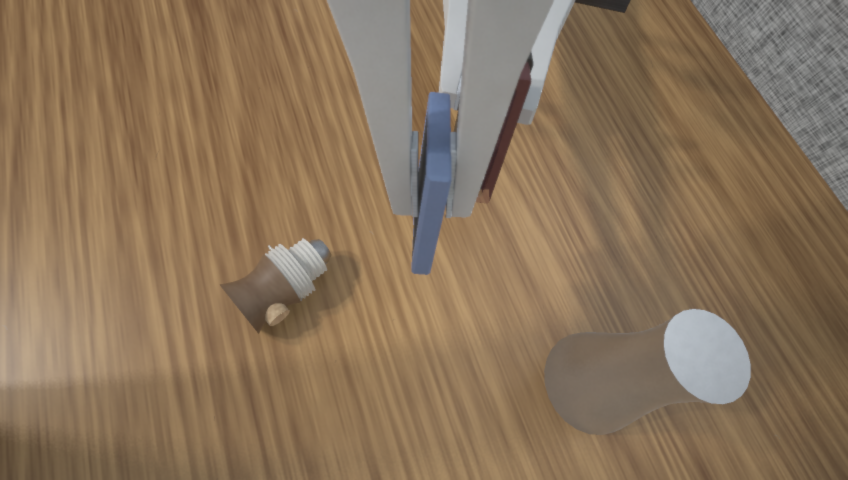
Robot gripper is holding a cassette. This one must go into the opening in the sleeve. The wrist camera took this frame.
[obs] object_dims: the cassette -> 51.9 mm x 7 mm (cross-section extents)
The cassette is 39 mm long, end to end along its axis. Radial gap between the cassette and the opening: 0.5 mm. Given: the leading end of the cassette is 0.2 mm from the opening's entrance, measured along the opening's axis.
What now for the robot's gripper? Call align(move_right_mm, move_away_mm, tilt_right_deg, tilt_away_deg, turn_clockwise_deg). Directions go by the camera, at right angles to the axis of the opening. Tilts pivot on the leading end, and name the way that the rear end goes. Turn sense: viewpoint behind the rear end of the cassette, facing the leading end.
align(20.4, 0.5, -1, 0, 0)

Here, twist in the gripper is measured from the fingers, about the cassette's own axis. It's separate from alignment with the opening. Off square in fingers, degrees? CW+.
+6°

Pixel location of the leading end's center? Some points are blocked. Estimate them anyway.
(430, 149)

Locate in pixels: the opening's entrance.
(485, 148)

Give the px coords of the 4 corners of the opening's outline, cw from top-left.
(491, 86), (516, 89), (481, 196), (462, 195)

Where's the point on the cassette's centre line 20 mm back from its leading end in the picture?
(429, 190)

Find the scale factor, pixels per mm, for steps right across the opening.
2.7

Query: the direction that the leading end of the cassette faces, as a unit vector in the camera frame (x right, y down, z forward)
[0.02, -0.81, 0.58]

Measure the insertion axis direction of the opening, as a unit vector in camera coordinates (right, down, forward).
[0.03, -0.81, 0.58]

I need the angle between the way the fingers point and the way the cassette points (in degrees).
89

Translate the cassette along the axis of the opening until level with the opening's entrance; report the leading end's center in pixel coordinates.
(430, 149)

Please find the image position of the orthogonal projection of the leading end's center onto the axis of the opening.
(485, 149)
